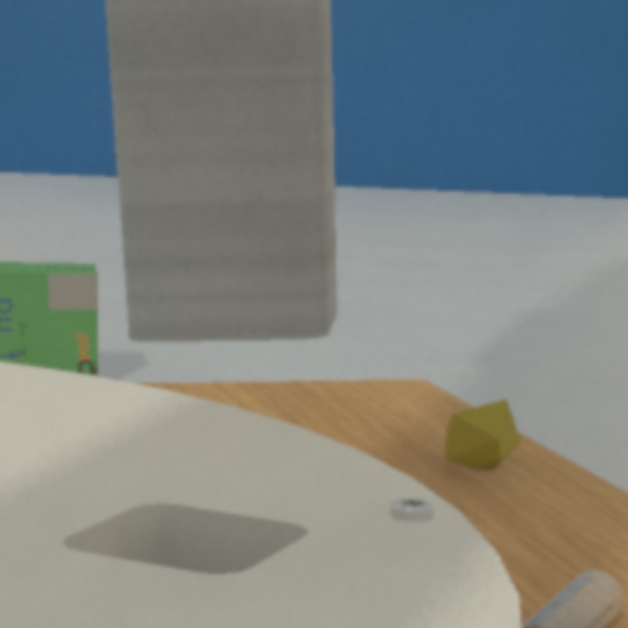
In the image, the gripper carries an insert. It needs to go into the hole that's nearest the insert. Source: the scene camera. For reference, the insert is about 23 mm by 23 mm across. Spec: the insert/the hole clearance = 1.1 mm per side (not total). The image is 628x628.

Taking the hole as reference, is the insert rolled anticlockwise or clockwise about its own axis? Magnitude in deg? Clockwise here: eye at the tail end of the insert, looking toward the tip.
20° anticlockwise
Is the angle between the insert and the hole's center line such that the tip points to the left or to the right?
right
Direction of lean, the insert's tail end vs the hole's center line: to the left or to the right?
left
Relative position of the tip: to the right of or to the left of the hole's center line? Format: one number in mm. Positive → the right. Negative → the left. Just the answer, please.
5.5
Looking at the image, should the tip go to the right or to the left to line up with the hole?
left
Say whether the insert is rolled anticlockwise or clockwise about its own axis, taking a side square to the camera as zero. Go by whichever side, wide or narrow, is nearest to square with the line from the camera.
clockwise
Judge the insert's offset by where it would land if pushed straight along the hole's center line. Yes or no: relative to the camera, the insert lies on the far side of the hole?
No
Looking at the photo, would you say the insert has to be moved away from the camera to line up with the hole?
Yes
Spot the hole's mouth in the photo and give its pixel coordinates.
(188, 536)
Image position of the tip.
(236, 325)
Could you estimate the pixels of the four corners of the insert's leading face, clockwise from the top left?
(123, 342), (156, 313), (339, 309), (327, 339)
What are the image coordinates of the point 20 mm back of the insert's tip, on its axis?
(228, 148)
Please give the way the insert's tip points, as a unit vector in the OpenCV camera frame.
[0.03, 0.93, 0.36]
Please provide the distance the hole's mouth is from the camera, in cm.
20.5 cm
